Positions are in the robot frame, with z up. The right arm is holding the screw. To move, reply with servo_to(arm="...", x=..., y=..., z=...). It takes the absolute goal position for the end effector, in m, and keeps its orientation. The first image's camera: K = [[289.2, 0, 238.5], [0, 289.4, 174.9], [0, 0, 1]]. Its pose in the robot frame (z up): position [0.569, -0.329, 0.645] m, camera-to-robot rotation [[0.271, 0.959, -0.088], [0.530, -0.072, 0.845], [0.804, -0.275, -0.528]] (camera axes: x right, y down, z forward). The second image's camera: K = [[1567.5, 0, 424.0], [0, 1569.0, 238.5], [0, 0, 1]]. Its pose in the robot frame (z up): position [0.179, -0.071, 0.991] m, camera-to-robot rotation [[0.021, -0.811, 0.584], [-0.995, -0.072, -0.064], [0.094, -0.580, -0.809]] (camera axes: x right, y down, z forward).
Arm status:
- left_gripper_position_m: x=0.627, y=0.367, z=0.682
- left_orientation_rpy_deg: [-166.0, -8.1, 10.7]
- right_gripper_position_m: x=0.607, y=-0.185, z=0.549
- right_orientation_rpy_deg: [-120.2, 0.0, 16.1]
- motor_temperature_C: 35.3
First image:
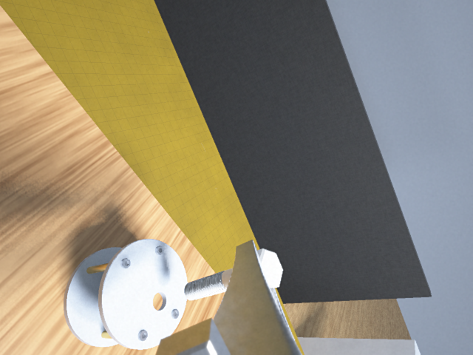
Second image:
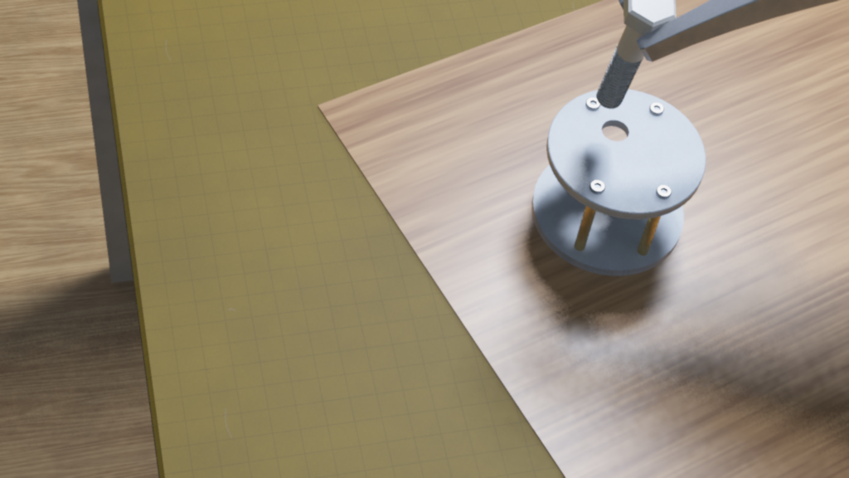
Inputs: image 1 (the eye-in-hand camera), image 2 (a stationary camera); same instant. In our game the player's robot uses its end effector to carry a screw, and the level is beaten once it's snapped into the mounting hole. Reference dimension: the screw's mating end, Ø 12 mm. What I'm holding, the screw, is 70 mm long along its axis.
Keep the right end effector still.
servo_to(arm="right", x=0.607, y=-0.185, z=0.549)
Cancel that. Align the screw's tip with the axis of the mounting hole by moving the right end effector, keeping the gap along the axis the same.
servo_to(arm="right", x=0.609, y=-0.192, z=0.549)
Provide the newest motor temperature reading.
35.3 C
